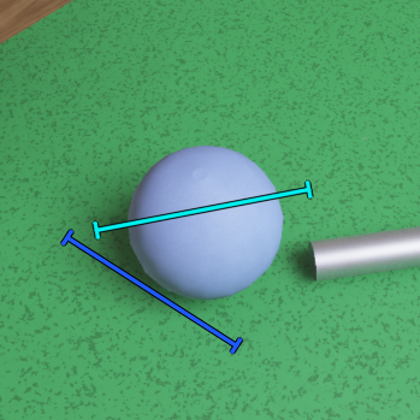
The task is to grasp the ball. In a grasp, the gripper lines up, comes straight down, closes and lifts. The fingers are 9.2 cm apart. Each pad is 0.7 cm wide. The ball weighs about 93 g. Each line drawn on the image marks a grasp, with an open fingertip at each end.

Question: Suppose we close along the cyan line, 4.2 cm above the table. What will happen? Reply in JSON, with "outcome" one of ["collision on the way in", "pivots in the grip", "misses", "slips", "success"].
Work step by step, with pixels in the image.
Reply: Open fingertips: (96, 230) and (308, 189)
Way in: clear.
The fingers overlap it by 2.5 cm from their tips.
Width at the pads: 6.3 cm
Once gripped, the pads press on it about 10° from head-on.
Weight: about 93 g
Center of mass: (206, 222), 0.1 cm horizontally from the middle of where it's gripped
The pads can hold that.
Answer: {"outcome": "success"}
